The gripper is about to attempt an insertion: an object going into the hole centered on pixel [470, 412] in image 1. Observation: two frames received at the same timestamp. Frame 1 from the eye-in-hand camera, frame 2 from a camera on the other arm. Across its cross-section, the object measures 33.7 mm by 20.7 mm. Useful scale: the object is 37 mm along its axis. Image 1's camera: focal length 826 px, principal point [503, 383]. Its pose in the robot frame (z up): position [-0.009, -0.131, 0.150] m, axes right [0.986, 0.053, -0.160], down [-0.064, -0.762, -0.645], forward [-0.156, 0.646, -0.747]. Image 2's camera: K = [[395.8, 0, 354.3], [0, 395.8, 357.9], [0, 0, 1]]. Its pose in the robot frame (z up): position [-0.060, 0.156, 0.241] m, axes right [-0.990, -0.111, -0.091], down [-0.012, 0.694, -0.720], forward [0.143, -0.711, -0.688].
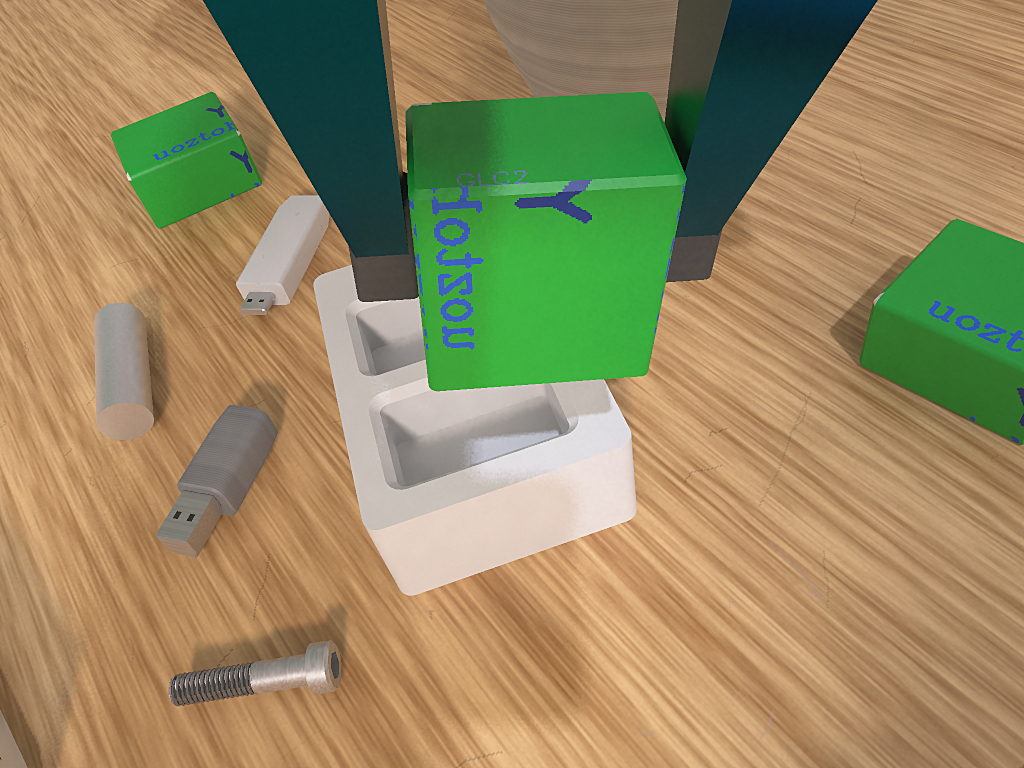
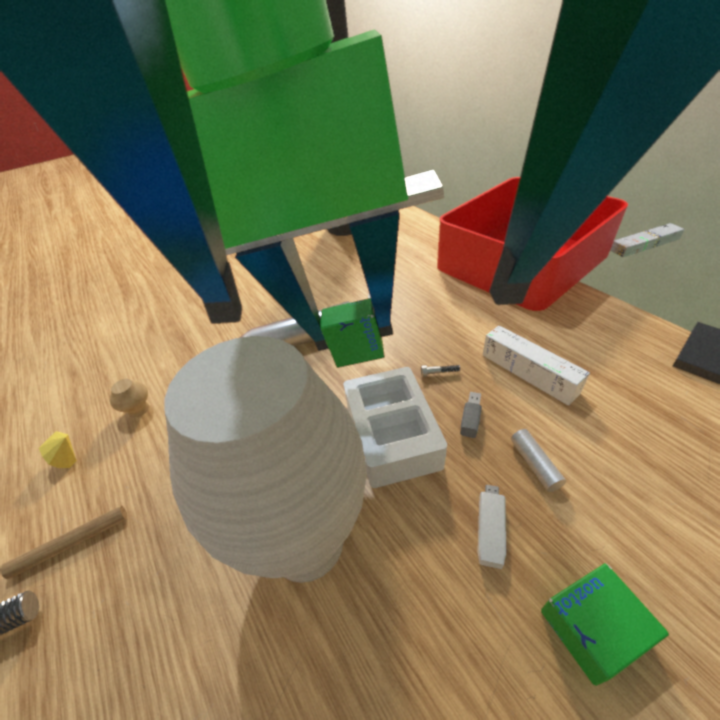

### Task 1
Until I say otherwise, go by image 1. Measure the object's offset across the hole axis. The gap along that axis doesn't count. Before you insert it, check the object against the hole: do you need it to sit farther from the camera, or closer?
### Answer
Farther
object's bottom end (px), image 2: [360, 353]
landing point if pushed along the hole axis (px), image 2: [363, 382]
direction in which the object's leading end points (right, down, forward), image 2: [0.25, 0.71, 0.66]
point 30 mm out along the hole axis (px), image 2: [383, 362]
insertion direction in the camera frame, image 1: [0.16, 0.64, 0.75]
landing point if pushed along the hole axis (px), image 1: [553, 445]

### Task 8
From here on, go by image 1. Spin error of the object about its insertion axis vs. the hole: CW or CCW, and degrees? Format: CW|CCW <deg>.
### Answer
CW 11

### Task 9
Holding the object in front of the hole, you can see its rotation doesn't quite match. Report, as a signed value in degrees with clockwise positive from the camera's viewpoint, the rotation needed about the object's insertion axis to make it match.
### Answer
-11 degrees
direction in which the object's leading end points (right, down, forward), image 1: [0.00, 0.65, 0.76]
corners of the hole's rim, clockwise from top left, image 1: [376, 401], [536, 348], [571, 424], [396, 483]
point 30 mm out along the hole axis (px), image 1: [436, 302]

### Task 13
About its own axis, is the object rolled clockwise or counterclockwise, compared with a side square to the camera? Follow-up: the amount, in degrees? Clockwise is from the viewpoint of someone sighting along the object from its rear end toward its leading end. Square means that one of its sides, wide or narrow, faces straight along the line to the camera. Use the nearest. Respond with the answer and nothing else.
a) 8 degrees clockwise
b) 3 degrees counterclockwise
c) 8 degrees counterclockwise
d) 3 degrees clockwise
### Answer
c

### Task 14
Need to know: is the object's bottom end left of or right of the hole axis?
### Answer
right

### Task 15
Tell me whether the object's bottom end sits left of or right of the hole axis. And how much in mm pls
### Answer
right, 13.8 mm
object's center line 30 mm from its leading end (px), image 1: [538, 181]
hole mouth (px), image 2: [384, 391]
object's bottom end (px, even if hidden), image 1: [532, 338]
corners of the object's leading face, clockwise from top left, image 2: [337, 349], [381, 340], [383, 358], [337, 368]

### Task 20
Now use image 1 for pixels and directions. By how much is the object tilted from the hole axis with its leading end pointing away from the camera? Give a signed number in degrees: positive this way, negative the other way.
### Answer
2

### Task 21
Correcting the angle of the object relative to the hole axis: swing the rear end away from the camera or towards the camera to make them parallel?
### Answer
away

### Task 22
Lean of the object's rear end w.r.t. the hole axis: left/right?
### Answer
right

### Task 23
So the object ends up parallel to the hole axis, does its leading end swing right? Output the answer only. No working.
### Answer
yes
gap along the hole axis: 28.9 mm

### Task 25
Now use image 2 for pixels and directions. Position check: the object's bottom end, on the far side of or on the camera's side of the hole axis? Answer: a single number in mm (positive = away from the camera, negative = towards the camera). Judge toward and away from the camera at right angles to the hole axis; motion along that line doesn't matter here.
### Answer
11.2

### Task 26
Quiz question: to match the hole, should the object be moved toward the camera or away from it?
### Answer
Toward it

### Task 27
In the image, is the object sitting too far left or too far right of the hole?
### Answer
Left
